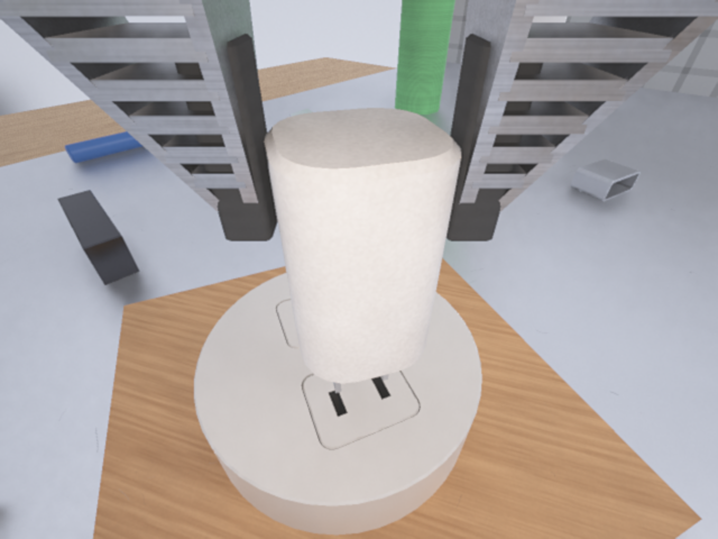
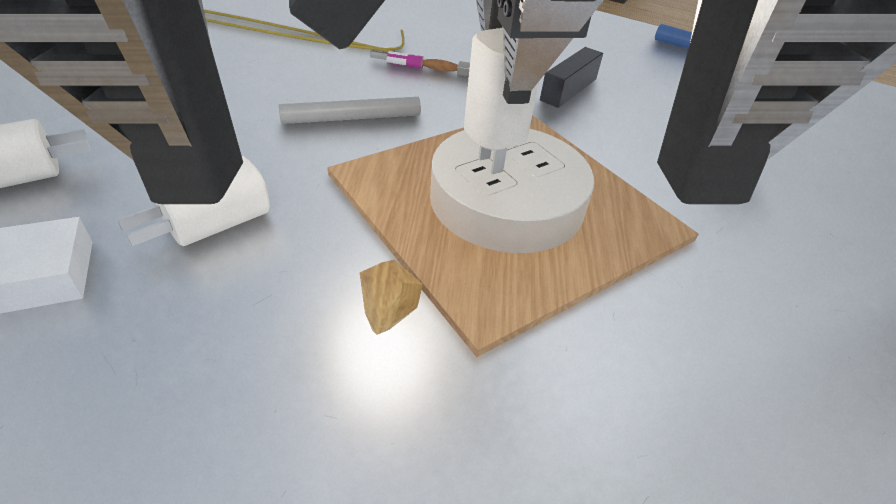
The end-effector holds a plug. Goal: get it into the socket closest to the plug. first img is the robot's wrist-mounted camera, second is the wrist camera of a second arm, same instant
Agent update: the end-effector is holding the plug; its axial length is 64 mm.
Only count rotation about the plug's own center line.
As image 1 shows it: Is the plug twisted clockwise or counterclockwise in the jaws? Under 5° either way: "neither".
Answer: Counterclockwise
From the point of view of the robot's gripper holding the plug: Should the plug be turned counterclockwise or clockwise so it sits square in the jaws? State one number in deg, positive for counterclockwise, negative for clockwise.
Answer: -16
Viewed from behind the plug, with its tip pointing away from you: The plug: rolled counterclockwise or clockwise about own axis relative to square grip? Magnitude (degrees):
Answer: Counterclockwise, 16°
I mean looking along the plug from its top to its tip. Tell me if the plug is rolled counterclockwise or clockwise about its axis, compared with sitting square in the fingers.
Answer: Counterclockwise
